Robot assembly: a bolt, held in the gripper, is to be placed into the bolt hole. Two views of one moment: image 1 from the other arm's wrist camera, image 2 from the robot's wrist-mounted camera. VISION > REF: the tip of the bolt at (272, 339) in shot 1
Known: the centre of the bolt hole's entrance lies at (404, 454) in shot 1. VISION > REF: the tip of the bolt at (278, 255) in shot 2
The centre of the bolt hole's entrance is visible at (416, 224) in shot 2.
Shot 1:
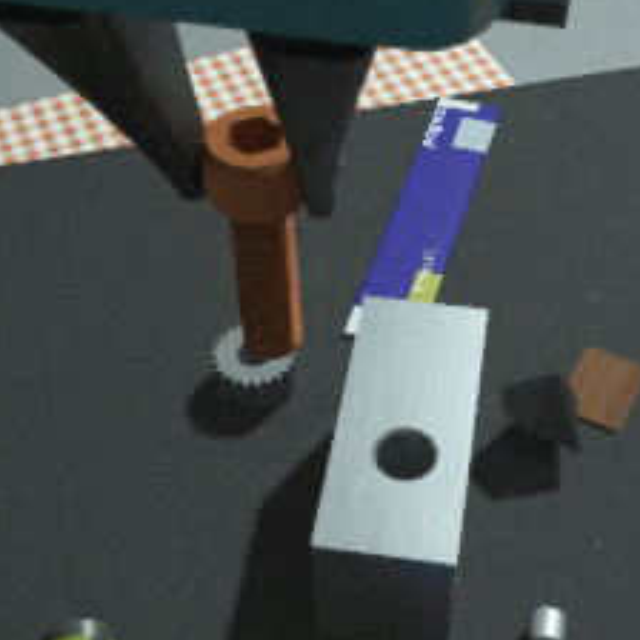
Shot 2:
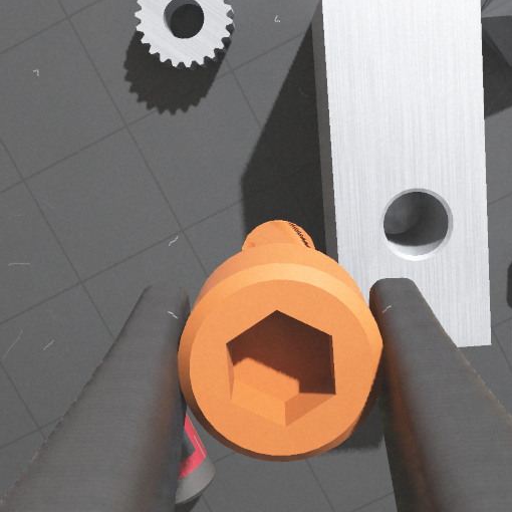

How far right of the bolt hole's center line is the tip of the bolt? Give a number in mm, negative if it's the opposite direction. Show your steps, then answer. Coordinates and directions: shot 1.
Leading end at (272, 339), bolt hole at (404, 454)
Gap along the axis ≈ 41.1 mm
Pushed straight in, it lands at (281, 432)
Its miss has a component of 123.0 px left
Scale that way ≈ 3.4 px/mm
Offset = 123.0 / 3.4 = 36.2 mm
=> -36.2
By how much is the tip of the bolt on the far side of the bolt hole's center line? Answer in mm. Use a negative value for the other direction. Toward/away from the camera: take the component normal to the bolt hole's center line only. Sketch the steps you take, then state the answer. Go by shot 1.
Shot 1: leading end at (272, 339), bolt hole at (404, 454)
Shot 2: leading end at (278, 255), bolt hole at (416, 224)
Let g be the gap along the axis, d the offset away from shot 1's camera, and s the offset to the right in shot 1
s ≈ -36.1 mm
In shot 1 it looks 29.2 mm out along the axis: 0.59 g + 0.8 d + 0.07 s = 29.2
In shot 2 it looks -18.4 mm out along the axis: 0.24 g - 0.77 d + 0.59 s = -18.4
Solving: g = 41.4 mm, d = 9.1 mm
=> 9.1
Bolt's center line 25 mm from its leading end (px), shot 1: (266, 273)
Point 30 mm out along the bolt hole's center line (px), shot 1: (407, 388)
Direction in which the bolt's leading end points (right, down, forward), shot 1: [-0.01, 0.63, 0.78]
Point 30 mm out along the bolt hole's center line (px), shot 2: (442, 244)
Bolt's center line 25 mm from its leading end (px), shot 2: (278, 283)
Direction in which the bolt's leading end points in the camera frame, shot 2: [0.00, -0.15, 0.99]
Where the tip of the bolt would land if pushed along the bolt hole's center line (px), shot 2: (277, 226)
